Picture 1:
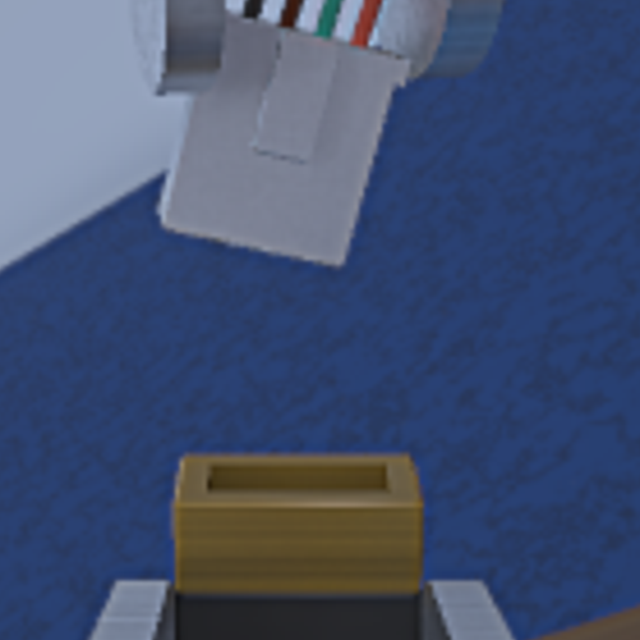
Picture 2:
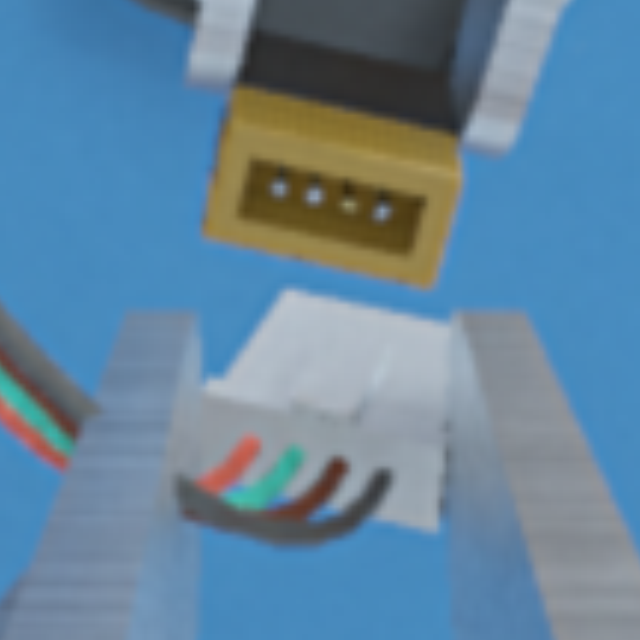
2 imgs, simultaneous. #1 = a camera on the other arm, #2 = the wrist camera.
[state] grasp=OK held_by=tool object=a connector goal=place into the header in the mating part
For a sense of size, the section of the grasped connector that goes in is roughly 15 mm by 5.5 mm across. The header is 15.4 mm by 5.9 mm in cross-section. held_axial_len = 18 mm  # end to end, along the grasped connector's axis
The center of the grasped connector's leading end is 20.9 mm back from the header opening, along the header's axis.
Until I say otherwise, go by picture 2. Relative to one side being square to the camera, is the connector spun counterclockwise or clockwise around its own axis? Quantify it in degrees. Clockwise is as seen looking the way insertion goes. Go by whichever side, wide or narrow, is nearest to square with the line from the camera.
20° counterclockwise

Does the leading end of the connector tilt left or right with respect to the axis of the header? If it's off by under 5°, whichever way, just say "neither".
right

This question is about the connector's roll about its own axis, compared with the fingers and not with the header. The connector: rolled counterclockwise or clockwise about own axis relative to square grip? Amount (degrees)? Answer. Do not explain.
5° clockwise

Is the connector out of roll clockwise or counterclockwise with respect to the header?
counterclockwise

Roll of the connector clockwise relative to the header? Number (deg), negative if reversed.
-8

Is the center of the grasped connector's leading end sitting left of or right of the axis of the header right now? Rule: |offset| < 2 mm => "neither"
right

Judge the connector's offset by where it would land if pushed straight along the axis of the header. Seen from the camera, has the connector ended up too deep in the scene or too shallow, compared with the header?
Too deep

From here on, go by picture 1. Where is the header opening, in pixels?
[298, 476]

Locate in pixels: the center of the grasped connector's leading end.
[248, 240]

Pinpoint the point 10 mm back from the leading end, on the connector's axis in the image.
[279, 124]

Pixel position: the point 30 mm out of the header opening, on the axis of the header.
[299, 131]

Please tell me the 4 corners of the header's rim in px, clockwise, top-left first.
[209, 463], [385, 463], [390, 490], [206, 490]

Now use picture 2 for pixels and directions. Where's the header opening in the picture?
[331, 208]

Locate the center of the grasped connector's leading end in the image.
[380, 343]

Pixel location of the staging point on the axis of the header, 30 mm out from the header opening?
[324, 397]

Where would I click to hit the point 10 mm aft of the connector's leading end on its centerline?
[346, 406]

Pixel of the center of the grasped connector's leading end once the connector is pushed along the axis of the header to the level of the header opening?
[378, 218]

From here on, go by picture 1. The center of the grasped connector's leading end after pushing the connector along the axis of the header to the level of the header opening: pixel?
[250, 477]
